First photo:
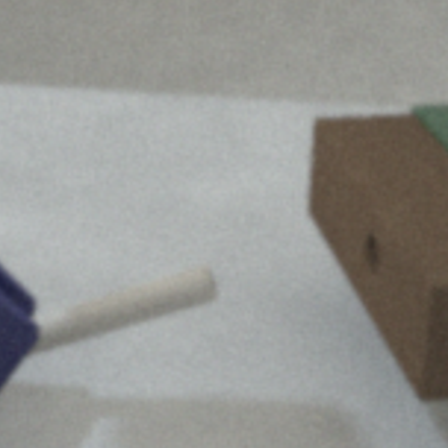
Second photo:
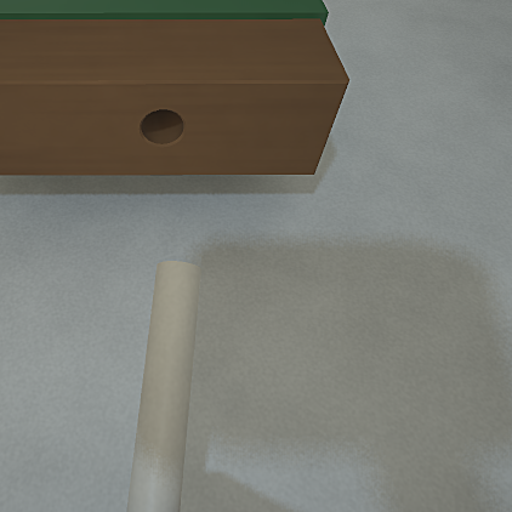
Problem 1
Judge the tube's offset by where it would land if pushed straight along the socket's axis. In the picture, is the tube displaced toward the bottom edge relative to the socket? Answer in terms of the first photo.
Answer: Yes
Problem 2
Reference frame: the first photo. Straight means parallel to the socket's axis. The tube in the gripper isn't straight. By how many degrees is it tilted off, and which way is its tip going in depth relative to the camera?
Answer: 16°, tip toward the camera
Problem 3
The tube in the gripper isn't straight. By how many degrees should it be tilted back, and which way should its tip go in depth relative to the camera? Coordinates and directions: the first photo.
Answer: 16°, tip away from the camera
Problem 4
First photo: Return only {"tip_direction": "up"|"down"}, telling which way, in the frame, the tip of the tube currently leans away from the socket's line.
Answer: {"tip_direction": "up"}
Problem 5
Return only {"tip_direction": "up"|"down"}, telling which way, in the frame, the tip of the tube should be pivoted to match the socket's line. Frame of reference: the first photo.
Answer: {"tip_direction": "down"}
